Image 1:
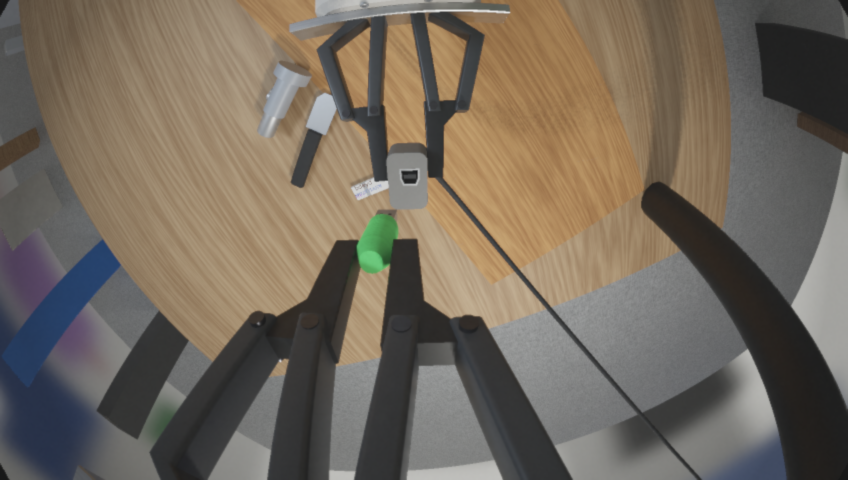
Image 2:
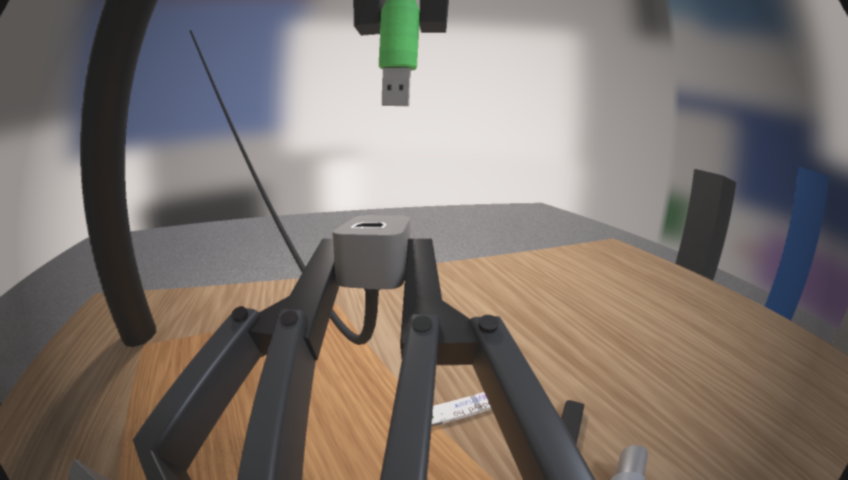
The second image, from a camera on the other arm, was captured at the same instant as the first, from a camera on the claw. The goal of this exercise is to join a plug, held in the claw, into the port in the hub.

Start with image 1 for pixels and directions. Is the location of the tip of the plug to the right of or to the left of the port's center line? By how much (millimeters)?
left, 7.8 mm

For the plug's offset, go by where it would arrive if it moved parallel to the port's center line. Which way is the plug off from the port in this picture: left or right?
left

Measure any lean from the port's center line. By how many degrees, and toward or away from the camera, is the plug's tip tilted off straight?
11 degrees, away from the camera.

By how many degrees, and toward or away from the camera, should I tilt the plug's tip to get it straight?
11 degrees, toward the camera.

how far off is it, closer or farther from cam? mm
farther, 1.9 mm

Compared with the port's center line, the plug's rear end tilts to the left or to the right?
left

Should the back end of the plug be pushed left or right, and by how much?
Right, 4°
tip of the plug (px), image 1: [388, 217]
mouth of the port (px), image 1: [409, 177]
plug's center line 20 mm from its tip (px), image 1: [380, 238]
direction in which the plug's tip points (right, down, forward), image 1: [0.04, -0.44, 0.90]
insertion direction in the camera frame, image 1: [-0.01, -0.61, 0.79]
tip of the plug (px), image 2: [396, 106]
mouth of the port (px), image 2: [370, 225]
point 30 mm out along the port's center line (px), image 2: [369, 129]
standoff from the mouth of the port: 37.5 mm
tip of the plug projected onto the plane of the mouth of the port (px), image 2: [395, 225]
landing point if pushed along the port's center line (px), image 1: [394, 178]

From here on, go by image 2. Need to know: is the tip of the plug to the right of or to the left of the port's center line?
right
